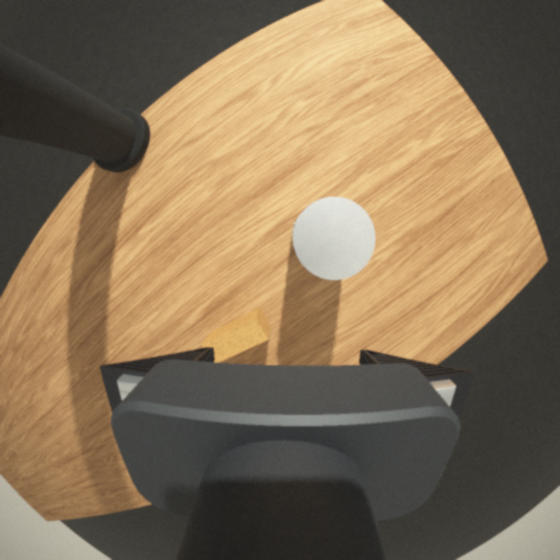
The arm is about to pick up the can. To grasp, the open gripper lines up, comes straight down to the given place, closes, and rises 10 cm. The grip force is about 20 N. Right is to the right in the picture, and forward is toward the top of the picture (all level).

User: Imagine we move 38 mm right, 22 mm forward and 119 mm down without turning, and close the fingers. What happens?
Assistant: It slips out as the fingers close.

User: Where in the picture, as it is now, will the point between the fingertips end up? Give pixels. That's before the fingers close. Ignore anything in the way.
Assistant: (331, 274)

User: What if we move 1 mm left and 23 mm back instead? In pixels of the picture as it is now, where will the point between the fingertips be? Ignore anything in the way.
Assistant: (285, 395)

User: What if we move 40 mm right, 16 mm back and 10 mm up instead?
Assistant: (367, 393)

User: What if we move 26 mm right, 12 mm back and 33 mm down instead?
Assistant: (328, 350)

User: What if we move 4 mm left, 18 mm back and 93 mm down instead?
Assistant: (282, 326)
